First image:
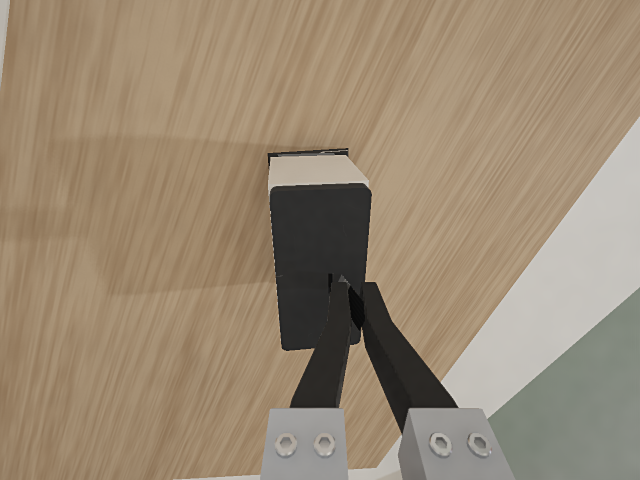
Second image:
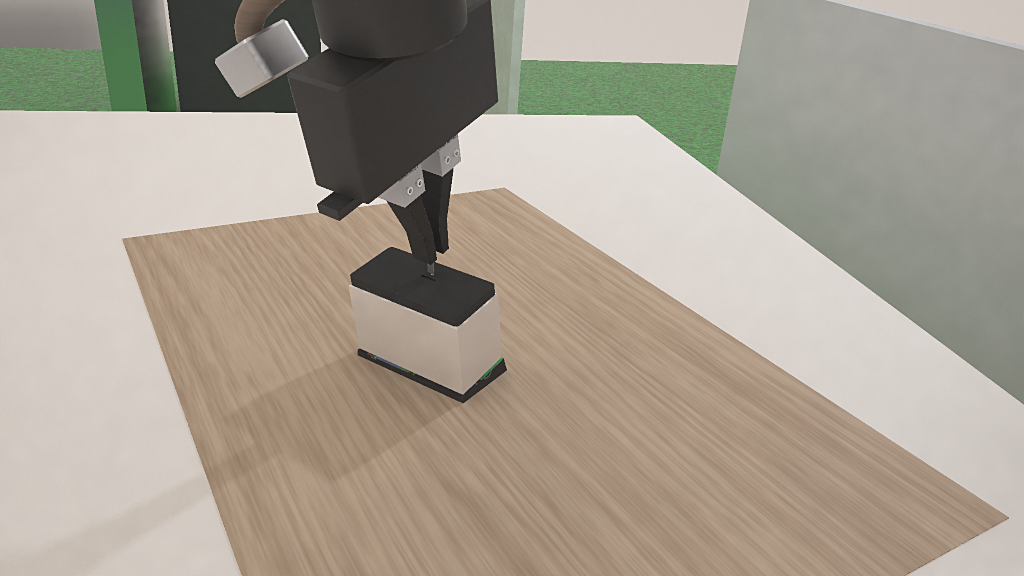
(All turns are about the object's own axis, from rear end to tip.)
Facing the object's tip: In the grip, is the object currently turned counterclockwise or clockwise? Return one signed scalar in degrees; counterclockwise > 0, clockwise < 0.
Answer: 23

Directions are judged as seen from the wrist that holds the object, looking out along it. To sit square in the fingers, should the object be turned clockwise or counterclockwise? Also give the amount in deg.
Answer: 23 degrees counterclockwise

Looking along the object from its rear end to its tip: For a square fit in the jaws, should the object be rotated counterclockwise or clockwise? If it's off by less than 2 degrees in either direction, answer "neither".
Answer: counterclockwise

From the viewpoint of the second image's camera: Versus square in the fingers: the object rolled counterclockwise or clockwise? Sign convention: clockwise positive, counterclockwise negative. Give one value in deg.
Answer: 23
